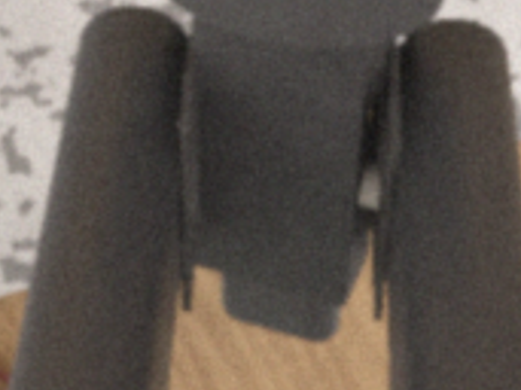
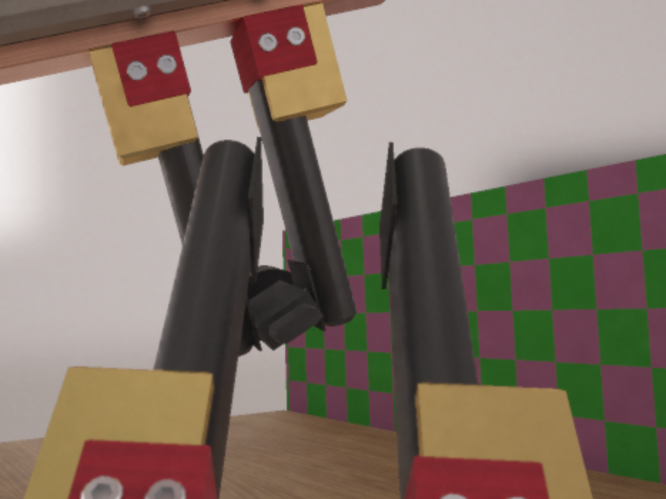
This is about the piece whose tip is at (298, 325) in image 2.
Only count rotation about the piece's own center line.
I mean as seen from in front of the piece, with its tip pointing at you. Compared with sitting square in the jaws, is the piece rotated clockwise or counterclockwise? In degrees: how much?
counterclockwise, 17 deg

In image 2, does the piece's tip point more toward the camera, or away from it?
toward

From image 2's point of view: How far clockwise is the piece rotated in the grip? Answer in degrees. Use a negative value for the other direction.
-17
